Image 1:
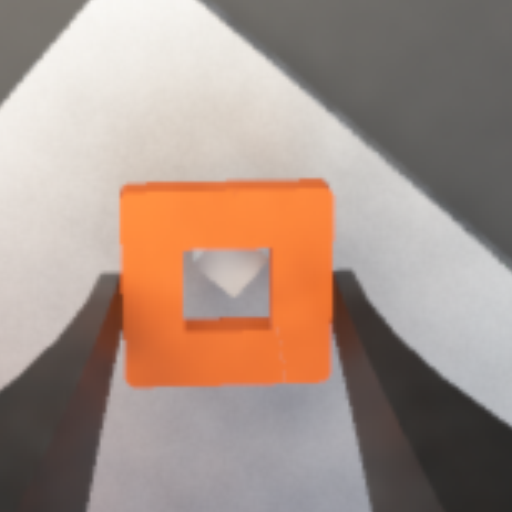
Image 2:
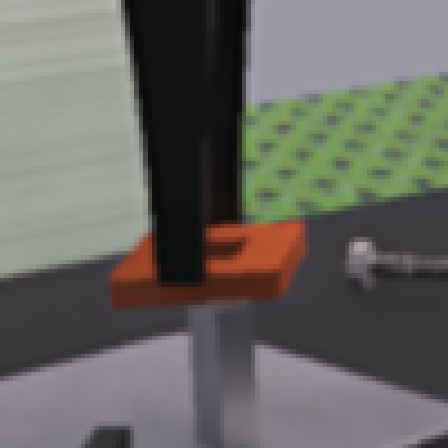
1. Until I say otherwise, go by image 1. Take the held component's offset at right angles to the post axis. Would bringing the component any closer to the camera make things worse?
No
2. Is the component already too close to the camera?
No
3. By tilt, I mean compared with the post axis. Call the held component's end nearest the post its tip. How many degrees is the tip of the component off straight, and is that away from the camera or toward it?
3.5°, toward the camera
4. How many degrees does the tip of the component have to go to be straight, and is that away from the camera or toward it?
3.5°, away from the camera
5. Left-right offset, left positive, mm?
0.9 mm
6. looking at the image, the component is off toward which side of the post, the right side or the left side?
the left side
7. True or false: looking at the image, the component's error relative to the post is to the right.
False
